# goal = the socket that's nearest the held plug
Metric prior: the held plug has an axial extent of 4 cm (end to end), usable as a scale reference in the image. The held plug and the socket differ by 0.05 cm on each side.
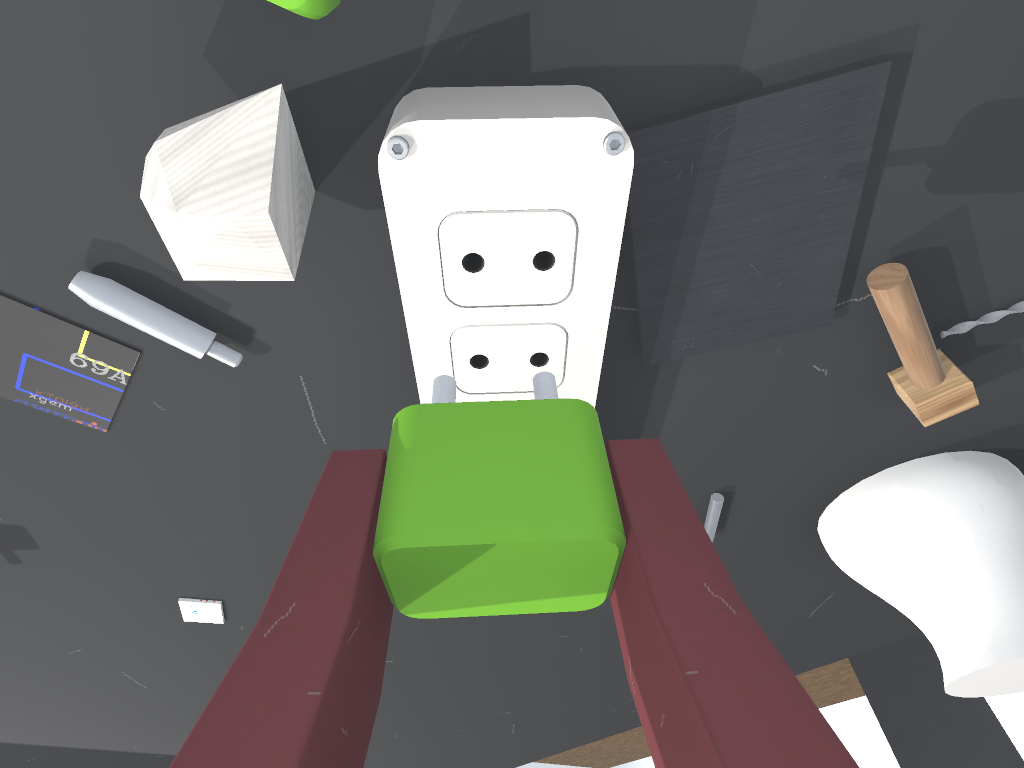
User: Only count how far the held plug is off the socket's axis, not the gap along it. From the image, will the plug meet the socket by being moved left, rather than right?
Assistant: No
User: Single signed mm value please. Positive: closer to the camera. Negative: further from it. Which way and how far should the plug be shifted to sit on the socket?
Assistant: -4
